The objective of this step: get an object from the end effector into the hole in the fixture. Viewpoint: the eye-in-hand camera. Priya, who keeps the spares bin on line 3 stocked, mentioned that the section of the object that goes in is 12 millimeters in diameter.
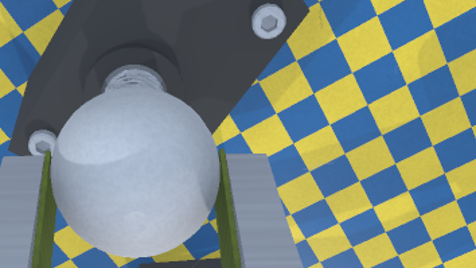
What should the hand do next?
It's lined up and straight, so push it straight in.
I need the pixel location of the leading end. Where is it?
[134, 96]
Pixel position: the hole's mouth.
[134, 95]
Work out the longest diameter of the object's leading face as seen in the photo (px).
60 px
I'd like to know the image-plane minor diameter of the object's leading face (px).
55 px
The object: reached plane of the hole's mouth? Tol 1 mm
Yes
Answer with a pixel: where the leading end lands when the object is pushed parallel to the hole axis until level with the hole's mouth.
[134, 96]
